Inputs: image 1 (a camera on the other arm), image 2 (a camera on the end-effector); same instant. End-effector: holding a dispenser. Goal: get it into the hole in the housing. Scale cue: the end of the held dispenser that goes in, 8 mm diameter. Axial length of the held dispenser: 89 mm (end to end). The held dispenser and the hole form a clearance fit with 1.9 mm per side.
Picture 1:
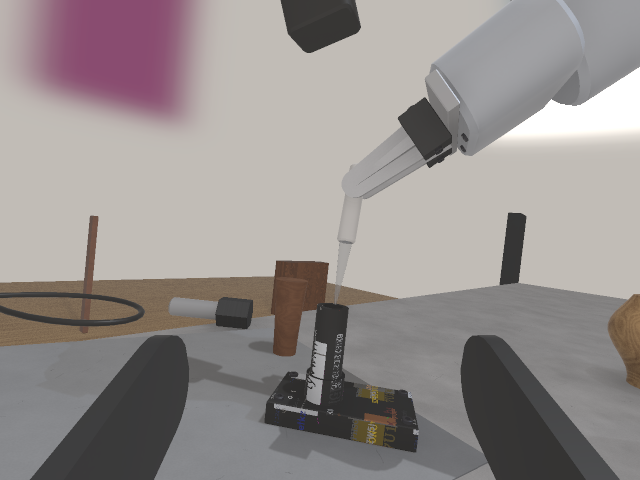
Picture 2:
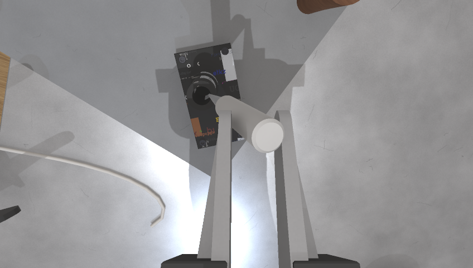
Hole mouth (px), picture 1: (333, 306)
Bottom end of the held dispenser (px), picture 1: (335, 304)
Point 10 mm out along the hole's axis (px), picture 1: (334, 289)
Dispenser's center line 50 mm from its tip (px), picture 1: (348, 224)
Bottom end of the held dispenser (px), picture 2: (209, 95)
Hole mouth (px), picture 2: (201, 95)
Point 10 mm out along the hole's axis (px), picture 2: (201, 98)
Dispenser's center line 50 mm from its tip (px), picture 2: (233, 111)
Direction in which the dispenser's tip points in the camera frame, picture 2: [-0.31, -0.29, 0.90]
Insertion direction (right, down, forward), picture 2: [-0.09, -0.30, 0.95]
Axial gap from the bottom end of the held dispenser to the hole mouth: 0.3 mm
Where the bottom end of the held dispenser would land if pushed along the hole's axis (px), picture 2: (209, 95)
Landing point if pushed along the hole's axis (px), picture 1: (334, 304)
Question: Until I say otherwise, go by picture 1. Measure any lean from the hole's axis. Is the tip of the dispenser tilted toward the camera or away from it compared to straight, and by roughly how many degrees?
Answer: Toward the camera, 12°
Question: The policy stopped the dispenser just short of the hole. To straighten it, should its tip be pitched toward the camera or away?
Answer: Its tip should be pitched away from the camera.
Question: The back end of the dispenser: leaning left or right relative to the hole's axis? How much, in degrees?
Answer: Right, 4°
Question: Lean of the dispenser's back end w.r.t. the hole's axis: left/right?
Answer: Right
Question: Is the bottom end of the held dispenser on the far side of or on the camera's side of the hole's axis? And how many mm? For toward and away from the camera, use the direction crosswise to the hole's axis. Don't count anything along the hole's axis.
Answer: Far side, 4.8 mm
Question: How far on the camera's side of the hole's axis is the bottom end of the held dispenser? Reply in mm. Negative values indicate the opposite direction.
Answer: -4.8
